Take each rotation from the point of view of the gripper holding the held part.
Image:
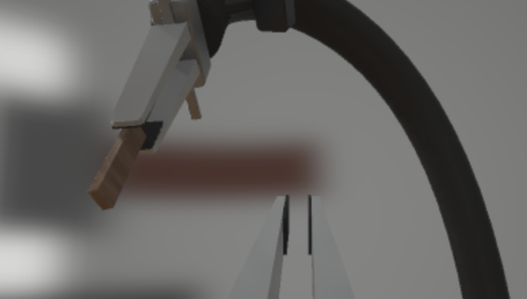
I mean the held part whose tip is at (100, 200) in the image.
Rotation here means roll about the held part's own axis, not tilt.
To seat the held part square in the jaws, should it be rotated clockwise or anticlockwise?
Anticlockwise
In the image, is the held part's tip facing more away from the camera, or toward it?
Toward
